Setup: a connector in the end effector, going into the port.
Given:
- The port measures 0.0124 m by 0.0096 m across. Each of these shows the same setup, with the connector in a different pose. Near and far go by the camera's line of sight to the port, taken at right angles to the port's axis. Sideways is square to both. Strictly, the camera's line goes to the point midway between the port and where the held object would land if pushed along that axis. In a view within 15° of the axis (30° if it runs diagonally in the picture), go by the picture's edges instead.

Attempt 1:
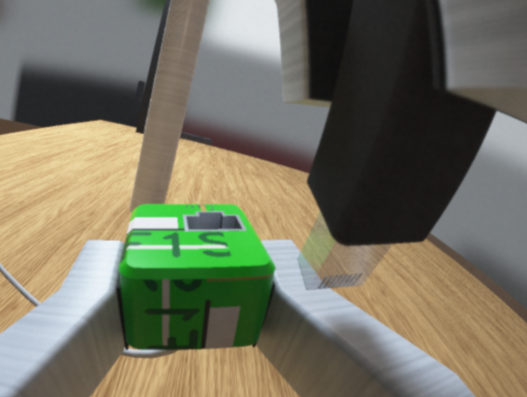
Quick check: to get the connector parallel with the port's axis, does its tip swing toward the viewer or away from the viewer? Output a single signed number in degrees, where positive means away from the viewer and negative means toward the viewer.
-19
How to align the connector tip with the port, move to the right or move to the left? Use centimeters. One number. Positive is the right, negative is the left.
-2.53
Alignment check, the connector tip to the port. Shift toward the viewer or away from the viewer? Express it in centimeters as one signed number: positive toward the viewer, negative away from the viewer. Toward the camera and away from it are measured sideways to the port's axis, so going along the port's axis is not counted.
-1.66
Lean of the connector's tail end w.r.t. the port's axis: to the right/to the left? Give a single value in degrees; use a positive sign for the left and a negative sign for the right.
-8
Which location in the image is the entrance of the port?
(213, 222)
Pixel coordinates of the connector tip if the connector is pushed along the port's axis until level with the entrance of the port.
(327, 279)
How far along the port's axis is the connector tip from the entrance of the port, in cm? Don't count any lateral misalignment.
0.13 cm

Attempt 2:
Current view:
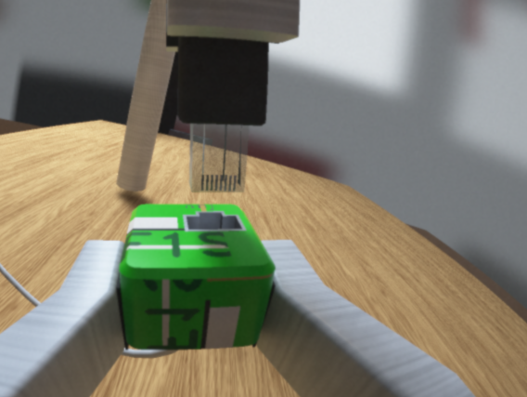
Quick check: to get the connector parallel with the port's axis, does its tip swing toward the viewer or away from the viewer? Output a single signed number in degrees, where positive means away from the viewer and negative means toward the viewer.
0
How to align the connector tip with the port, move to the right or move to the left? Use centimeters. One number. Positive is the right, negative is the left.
0.00
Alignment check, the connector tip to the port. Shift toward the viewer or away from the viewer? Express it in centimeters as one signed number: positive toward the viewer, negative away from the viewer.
0.00
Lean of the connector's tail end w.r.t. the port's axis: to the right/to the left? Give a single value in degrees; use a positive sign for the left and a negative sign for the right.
0
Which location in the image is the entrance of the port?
(213, 222)
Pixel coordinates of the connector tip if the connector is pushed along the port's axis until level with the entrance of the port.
(213, 222)
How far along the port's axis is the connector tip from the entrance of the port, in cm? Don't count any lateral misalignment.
0.86 cm

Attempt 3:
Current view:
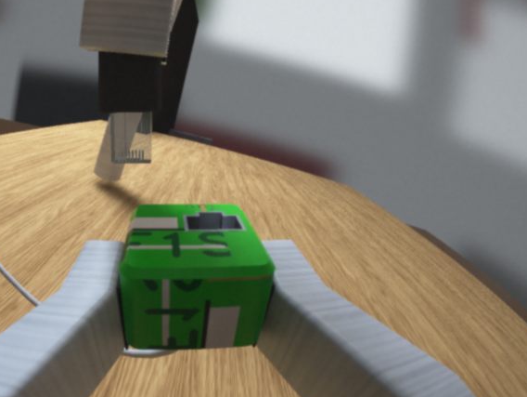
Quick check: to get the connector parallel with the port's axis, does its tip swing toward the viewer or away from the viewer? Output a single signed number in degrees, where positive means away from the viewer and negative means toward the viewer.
+2
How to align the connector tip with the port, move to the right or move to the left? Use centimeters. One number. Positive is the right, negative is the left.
+2.15
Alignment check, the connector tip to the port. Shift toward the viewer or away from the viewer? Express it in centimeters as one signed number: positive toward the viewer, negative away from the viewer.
+2.48
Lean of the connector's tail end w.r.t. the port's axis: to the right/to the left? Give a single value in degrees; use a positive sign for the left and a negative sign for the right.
0
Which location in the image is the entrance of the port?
(213, 222)
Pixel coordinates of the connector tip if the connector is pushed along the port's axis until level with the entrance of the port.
(133, 188)
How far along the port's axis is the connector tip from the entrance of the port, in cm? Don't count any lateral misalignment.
0.85 cm

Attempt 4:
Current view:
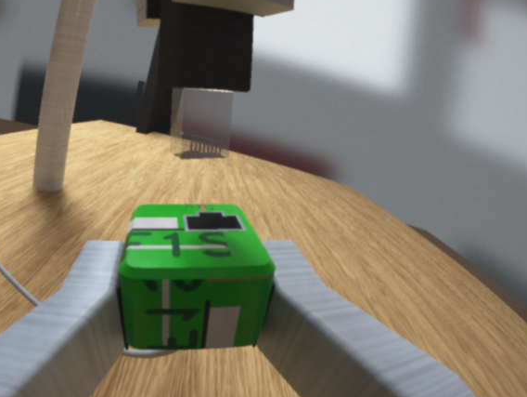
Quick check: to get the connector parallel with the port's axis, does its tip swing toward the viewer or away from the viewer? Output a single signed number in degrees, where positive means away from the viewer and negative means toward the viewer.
0
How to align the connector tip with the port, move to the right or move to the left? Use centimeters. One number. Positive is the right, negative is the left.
+0.41
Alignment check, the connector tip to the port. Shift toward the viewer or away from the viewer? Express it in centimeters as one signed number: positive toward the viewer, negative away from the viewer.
+0.25
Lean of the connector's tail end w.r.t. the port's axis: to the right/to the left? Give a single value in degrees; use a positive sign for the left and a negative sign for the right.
-2
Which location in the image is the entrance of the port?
(213, 222)
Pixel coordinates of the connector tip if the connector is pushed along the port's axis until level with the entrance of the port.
(196, 217)
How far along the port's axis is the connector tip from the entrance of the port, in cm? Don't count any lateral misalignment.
1.53 cm
